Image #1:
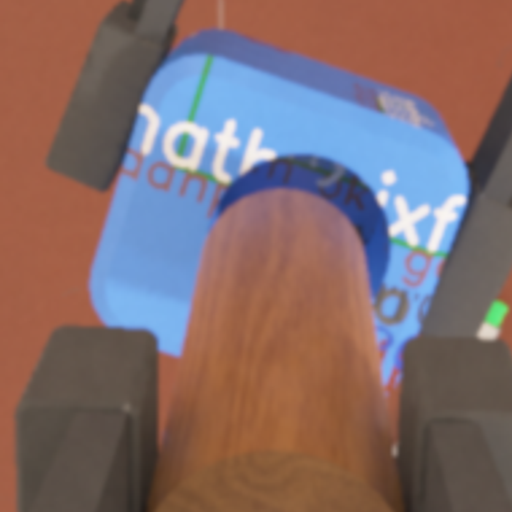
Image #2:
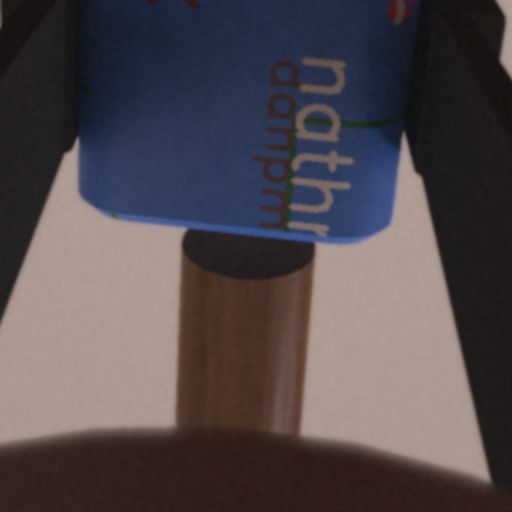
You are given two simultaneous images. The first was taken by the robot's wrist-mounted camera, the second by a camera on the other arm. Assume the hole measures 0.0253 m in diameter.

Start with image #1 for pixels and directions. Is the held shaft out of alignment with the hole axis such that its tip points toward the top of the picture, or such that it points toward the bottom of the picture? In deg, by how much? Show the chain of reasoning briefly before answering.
Tip at x=282, y=271
50 mm back along its center line: x=279, y=386
If it were straight, that would be at x=275, y=379
The difference has a component of 7.0 px toward the bottom of the picture
At about 9.18 px/mm, that's 7.0 / 9.18 = 0.8 mm
Its tail end leans asin(0.8 / 50) = 1° that way, so its tip points toward the top of the picture
=> Up, 1°
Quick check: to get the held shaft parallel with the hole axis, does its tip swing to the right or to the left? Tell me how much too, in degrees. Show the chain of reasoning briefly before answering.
Tip at x=282, y=271
50 mm back along its center line: x=279, y=386
If it were straight, that would be at x=275, y=379
The difference has a component of 4.5 px to the right
At about 9.54 px/mm, that's 4.5 / 9.54 = 0.5 mm
Its tail end leans asin(0.5 / 50) = 1° that way, so its tip points to the left
=> Right, 1°
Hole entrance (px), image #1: x=299, y=246
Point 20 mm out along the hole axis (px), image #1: x=298, y=279
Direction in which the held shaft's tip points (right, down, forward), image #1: [-0.01, -0.37, 0.93]
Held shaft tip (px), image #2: x=248, y=243
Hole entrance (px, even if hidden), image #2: x=263, y=180
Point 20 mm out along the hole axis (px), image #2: x=255, y=291
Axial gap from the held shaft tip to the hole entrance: 12.1 mm
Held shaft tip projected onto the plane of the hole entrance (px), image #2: x=254, y=175
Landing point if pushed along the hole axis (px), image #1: x=284, y=251
